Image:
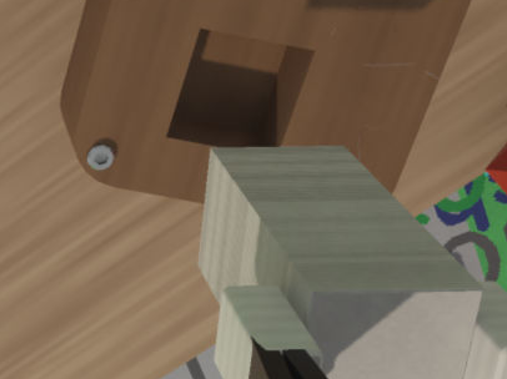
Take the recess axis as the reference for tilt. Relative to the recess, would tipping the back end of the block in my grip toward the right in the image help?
No
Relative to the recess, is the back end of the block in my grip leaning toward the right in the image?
Yes
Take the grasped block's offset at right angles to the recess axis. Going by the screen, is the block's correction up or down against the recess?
The correction is up on the screen.
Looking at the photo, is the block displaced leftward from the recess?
Yes
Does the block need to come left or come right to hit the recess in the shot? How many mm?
Right, 4.3 mm
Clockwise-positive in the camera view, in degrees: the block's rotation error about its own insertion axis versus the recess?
-11.8°
